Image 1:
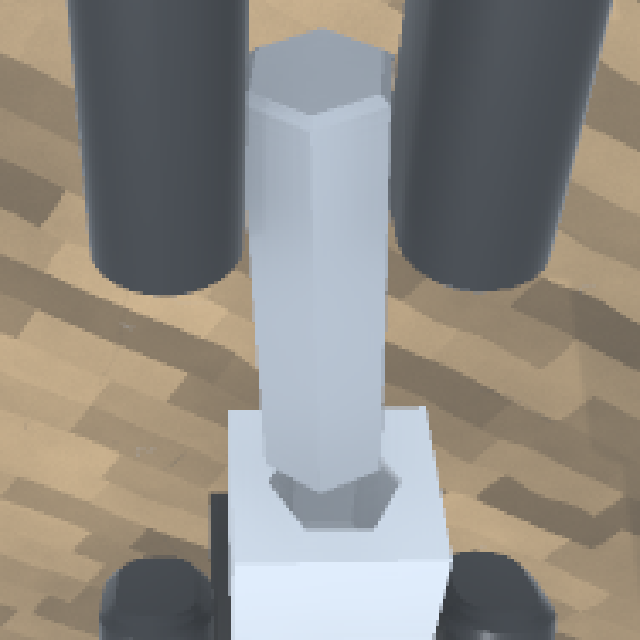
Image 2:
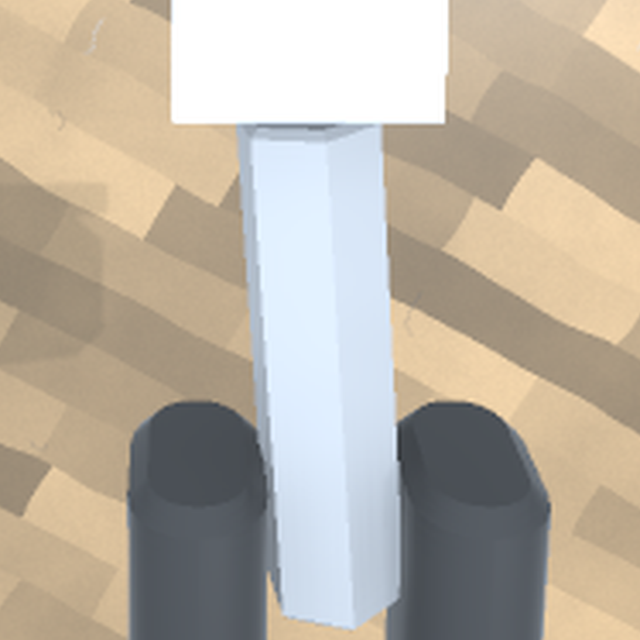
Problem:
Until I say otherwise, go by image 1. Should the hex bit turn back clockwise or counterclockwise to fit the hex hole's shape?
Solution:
clockwise

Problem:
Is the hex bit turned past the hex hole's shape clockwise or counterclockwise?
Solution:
counterclockwise

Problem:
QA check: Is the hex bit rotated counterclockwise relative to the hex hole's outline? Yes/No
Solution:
Yes

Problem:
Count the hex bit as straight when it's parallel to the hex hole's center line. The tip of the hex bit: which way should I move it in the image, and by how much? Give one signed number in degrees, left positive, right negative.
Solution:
4°

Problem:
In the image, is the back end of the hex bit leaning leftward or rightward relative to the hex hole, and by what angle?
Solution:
Leftward, 4°

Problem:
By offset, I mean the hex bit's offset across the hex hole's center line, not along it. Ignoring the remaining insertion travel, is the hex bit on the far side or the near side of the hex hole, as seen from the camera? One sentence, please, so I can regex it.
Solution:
It is on the far side.

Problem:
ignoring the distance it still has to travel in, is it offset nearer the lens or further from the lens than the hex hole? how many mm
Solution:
further from the lens, 1.7 mm

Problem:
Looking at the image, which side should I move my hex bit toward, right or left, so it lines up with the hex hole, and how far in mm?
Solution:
Right, 1.1 mm

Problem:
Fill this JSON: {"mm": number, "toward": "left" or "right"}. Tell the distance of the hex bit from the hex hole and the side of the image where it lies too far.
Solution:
{"mm": 1.1, "toward": "left"}
